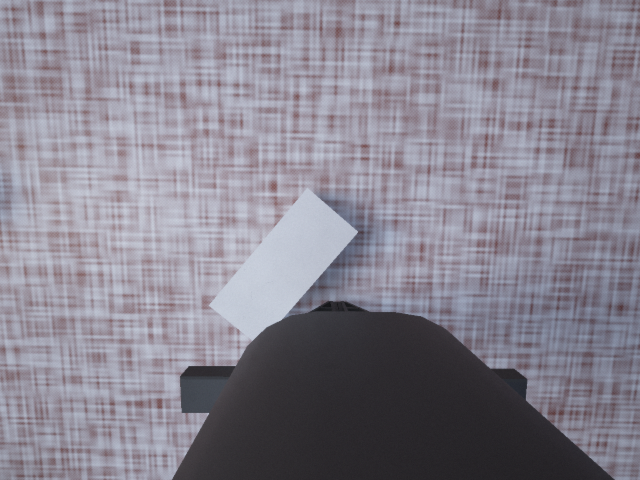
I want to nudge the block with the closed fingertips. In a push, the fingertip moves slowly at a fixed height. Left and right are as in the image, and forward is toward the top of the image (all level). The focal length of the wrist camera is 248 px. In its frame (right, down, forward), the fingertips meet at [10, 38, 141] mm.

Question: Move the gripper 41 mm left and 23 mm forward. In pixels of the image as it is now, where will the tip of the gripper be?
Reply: [263, 268]

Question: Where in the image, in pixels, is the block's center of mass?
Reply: [284, 265]

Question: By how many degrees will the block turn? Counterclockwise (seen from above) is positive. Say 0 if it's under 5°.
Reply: -43

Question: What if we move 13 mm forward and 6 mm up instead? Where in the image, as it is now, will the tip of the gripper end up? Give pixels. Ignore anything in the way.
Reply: [337, 288]

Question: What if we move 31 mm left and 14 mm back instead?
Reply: [282, 331]
